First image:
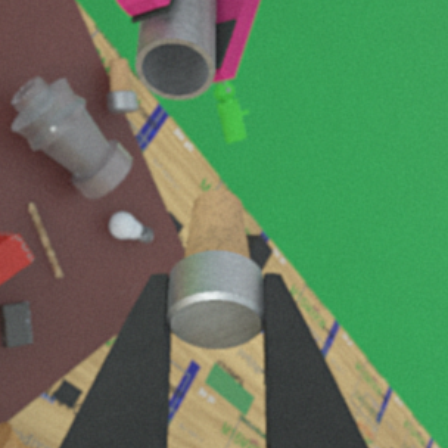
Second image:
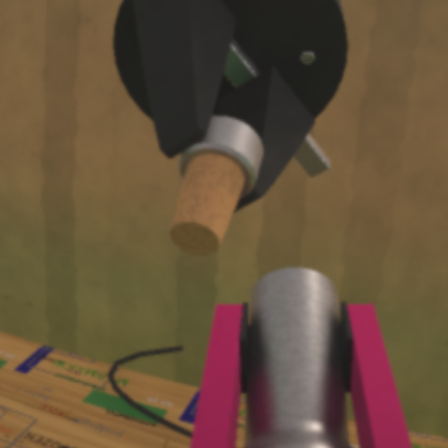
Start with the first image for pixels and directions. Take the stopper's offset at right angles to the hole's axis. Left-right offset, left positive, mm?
-10.9 mm
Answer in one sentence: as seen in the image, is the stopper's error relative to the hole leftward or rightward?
Its error is rightward.
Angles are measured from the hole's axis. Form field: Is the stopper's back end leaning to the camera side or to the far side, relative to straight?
The back end leans 11° to the camera side.
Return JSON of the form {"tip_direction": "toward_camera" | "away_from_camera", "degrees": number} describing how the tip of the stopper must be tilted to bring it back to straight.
{"tip_direction": "toward_camera", "degrees": 11}
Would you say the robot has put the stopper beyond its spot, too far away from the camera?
Yes
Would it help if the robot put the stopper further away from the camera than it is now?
No
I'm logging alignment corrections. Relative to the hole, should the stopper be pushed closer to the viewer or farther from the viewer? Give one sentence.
It should be pushed closer to the viewer.
